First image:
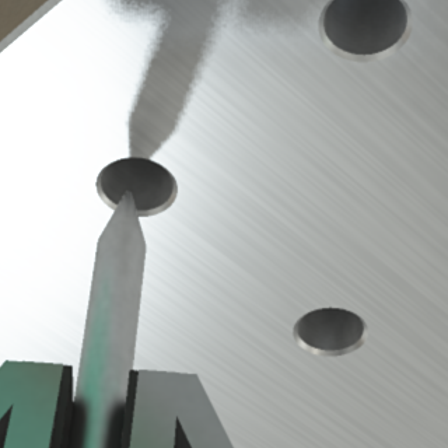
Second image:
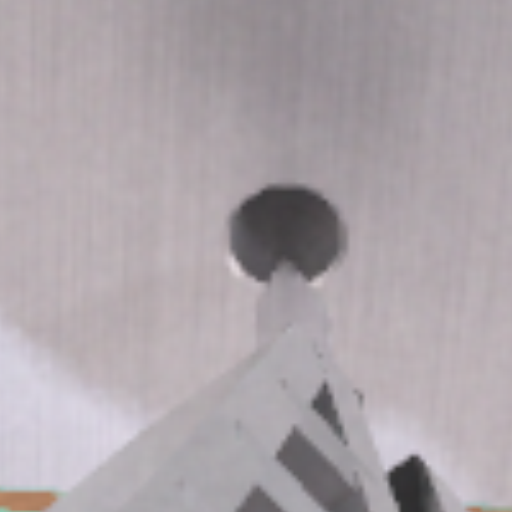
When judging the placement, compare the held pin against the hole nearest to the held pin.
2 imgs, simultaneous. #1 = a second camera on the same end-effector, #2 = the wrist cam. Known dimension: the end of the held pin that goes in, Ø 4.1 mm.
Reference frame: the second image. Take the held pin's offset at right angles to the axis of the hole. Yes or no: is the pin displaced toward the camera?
No

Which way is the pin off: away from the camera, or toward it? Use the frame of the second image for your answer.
away
